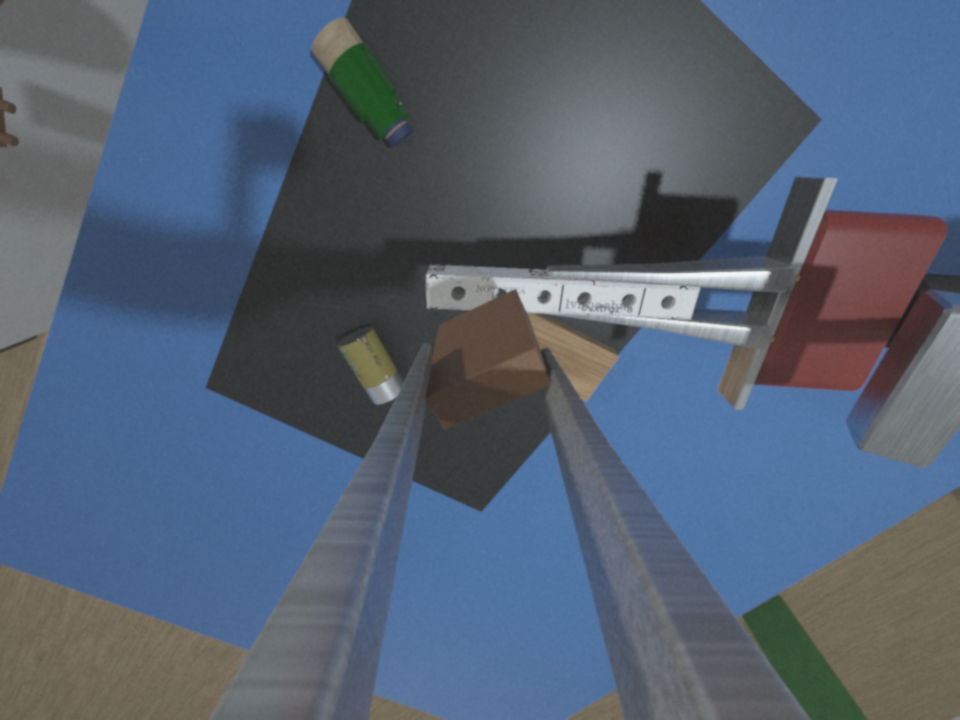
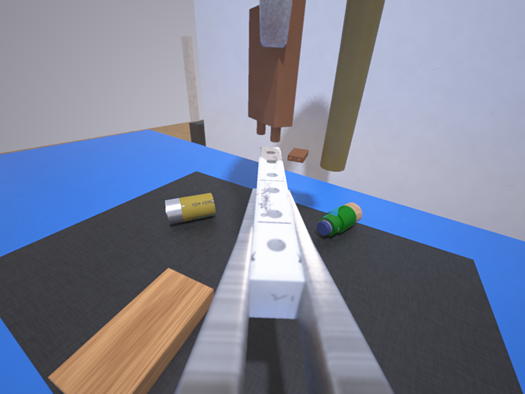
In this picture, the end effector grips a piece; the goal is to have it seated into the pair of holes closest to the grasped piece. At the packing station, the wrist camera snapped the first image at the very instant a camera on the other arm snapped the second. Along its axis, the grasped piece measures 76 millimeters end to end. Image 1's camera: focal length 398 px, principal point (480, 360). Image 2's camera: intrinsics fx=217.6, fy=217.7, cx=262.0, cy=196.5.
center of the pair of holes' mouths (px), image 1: (479, 294)
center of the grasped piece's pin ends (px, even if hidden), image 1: (483, 311)
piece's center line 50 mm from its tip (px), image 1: (485, 355)
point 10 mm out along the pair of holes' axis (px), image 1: (479, 300)
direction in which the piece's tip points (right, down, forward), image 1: [-0.01, -0.45, 0.89]
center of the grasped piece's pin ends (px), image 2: (267, 137)
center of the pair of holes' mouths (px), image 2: (271, 156)
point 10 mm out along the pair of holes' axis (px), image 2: (271, 144)
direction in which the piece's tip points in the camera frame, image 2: [-0.04, 0.87, 0.50]
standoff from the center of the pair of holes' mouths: 15.5 mm
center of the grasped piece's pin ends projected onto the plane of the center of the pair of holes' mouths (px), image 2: (266, 157)
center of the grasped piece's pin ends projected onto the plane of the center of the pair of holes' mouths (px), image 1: (482, 301)
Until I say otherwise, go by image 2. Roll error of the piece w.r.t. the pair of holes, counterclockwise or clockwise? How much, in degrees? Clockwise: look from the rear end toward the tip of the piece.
counterclockwise, 29.1°
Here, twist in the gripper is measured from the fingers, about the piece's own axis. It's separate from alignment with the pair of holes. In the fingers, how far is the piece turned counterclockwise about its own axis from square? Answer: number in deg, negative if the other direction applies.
29.1
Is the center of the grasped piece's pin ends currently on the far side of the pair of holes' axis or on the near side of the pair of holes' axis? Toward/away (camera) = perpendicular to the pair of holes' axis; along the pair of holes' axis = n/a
near side
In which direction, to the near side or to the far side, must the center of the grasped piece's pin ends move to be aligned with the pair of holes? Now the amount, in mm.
far side, 2.0 mm
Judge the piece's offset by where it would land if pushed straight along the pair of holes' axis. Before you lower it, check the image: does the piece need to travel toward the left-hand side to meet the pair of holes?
No
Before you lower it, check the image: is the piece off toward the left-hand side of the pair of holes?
Yes
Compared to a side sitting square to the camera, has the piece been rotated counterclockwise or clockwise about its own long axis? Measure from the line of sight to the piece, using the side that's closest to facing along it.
counterclockwise
